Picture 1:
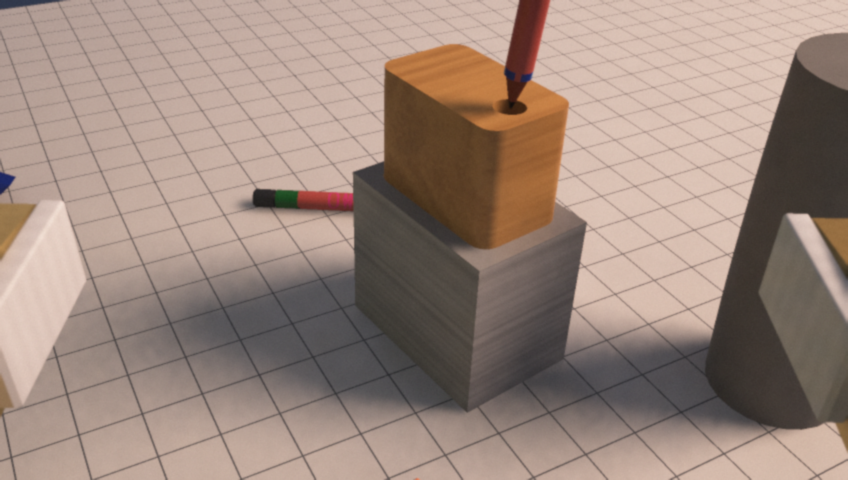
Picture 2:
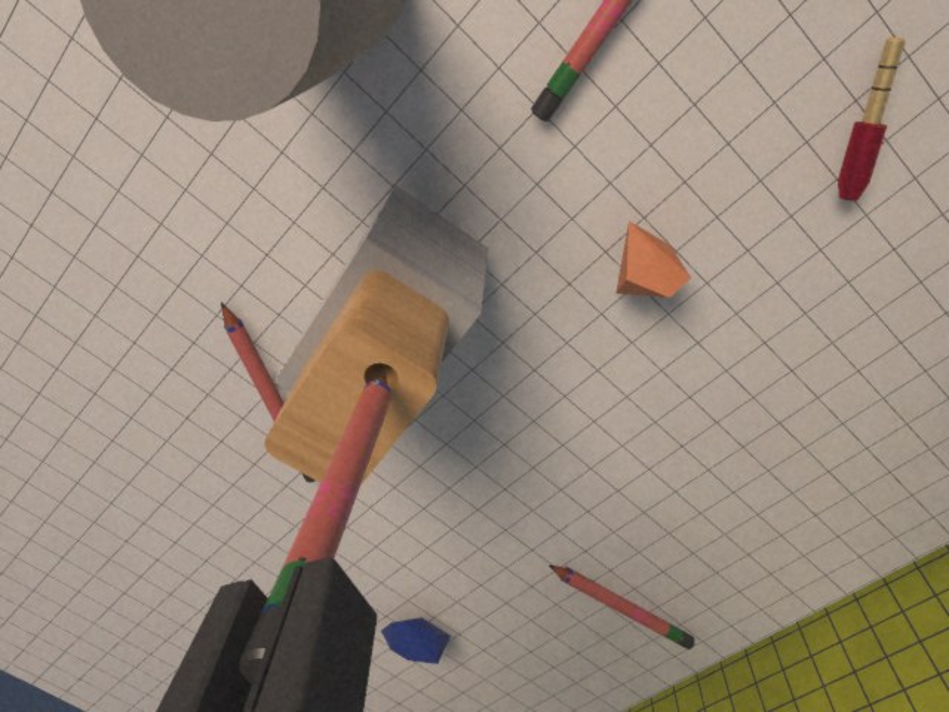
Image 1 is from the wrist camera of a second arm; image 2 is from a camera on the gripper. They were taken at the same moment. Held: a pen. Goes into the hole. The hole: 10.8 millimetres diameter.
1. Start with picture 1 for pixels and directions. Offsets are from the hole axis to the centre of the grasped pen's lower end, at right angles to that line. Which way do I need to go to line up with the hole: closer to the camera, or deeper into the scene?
Deeper into the scene.

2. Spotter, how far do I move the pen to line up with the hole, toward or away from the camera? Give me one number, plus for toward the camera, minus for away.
-1.1 mm

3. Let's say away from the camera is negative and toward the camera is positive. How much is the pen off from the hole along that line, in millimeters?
+1.1 mm

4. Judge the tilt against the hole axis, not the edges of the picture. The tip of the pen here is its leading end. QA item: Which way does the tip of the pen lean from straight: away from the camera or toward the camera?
The tip leans 1.6° away from the camera.

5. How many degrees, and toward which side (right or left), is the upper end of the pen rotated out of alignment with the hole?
6.3° to the right

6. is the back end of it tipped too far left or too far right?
right

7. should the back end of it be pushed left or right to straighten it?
left
